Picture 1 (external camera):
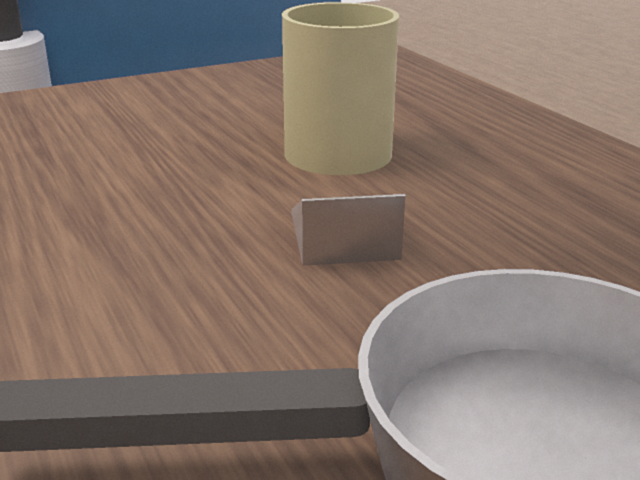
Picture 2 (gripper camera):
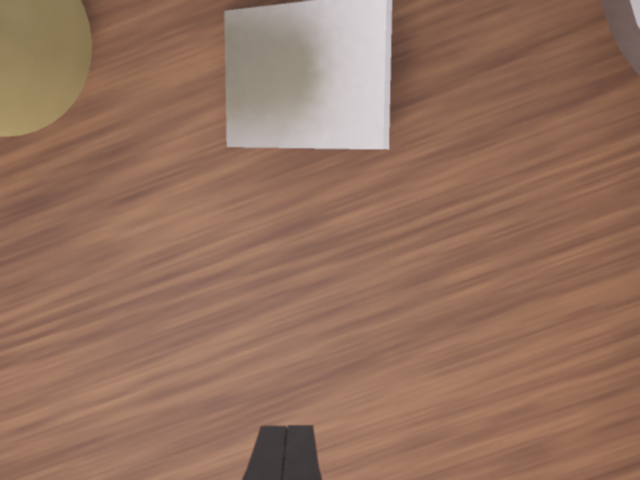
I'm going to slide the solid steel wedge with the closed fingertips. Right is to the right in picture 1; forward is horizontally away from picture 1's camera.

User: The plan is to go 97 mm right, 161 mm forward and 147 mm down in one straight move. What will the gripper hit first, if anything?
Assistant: The mug
